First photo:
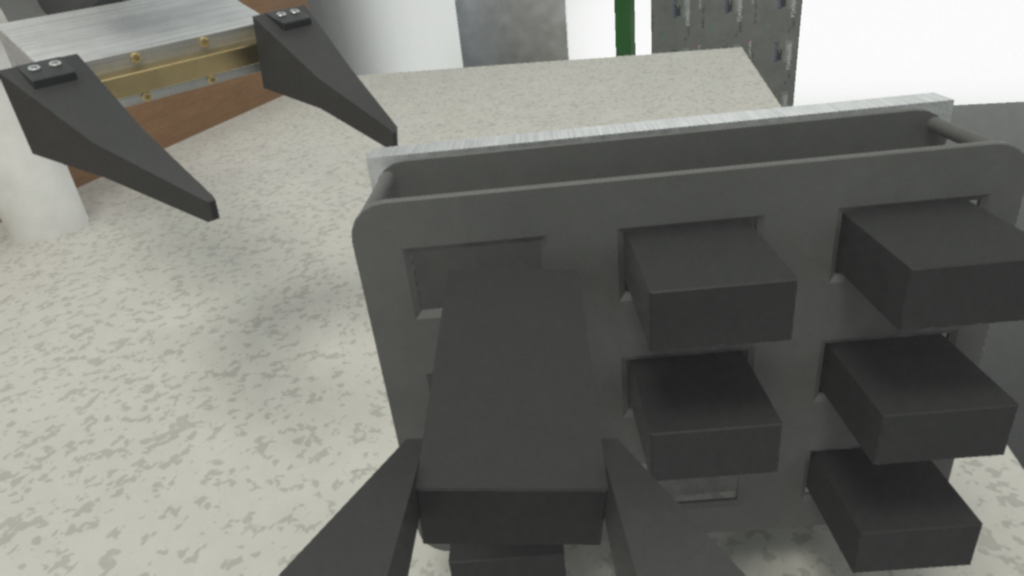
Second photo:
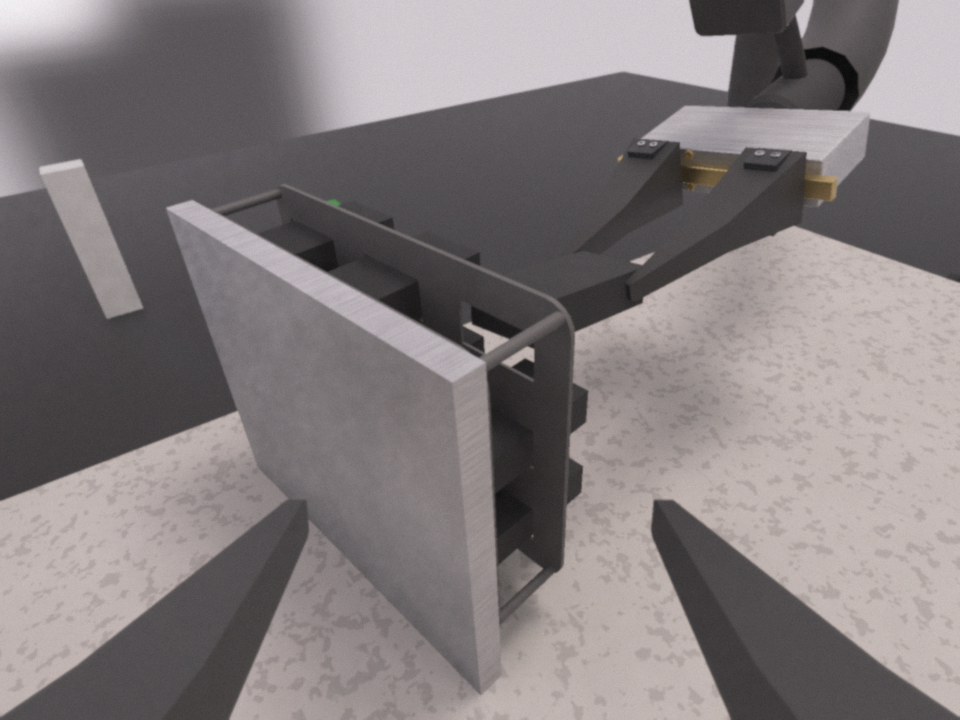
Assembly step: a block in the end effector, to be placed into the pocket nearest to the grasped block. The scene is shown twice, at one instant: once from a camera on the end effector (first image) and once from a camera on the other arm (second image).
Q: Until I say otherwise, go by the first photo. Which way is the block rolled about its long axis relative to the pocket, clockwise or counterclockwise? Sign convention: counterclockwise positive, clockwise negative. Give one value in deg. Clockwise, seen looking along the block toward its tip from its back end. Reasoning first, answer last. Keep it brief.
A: Across its tip, its midline runs from (451, 293) to (575, 294)
Matched to the pocket, that would run from (452, 298) to (575, 289)
So it's rolled about 6° clockwise
Final answer: -6

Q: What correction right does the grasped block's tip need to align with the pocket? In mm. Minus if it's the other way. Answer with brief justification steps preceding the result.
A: Tip at (513, 294), pocket at (478, 278)
Gap along the axis ≈ 12.1 mm
Pushed straight in, it lands at (513, 276)
Its miss has a component of 34.3 px right
Scale that way ≈ 3.13 px/mm
Offset = 34.3 / 3.13 = 11.0 mm
Final answer: -11.0

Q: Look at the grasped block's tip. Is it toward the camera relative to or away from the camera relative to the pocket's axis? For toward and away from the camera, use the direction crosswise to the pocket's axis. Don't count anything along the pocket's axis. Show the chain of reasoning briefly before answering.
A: The first photo: tip at (513, 294), pocket at (478, 278)
The second photo: tip at (500, 316), pocket at (499, 337)
Let g be the gap along the axis, d the offset away from the first photo's camera, and s the offset to the right in the first photo
s ≈ 11.0 mm
In the first photo it looks 3.6 mm out along the axis: 0.45 g + 0.89 d - 0.05 s = 3.6
In the second photo it looks 4.9 mm out along the axis: 0.81 g - 0.33 d - 0.49 s = 4.9
Solving: g = 12.1 mm, d = -1.5 mm
Final answer: toward

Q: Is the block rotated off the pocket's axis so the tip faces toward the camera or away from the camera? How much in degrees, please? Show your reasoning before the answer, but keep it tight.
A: Tip at (513, 294)
50 mm back along its center line: (512, 415)
If it were straight, that would be at (513, 392)
The difference has a component of 24.7 px away from the camera
At about 3.38 px/mm, that's 24.7 / 3.38 = 7.3 mm
Its back end leans asin(7.3 / 50) = 8° that way, so its tip points toward the camera
Final answer: toward, 8 deg

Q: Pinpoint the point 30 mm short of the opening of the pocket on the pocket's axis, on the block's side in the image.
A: (474, 326)

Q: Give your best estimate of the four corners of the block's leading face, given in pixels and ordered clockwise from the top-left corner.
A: (449, 269), (577, 269), (573, 317), (453, 317)

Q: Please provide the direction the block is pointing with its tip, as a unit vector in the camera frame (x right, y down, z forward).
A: [0.01, -0.58, 0.81]

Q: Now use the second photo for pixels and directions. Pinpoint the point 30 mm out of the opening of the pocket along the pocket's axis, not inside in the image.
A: (548, 308)

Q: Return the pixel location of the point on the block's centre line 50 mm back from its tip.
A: (575, 289)

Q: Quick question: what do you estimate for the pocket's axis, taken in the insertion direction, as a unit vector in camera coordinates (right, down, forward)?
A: [-0.72, 0.43, -0.55]

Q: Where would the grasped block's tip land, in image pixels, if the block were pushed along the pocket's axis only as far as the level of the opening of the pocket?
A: (480, 327)
